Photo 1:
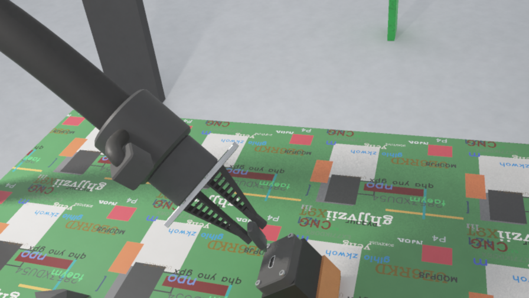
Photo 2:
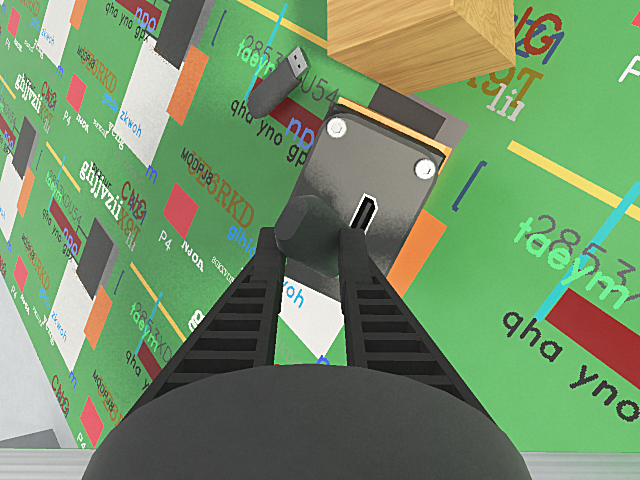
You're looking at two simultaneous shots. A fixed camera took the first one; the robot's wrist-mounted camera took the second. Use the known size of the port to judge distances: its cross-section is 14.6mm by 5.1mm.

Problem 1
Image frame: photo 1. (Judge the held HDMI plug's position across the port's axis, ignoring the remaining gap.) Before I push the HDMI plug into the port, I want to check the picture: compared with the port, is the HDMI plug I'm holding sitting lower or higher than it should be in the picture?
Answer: higher
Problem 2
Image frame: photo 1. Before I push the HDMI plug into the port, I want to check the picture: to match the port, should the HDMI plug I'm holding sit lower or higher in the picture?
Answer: lower
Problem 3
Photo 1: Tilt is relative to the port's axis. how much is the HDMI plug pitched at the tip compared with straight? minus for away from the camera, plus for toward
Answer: -32°
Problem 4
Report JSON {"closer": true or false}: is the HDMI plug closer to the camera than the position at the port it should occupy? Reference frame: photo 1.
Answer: {"closer": false}
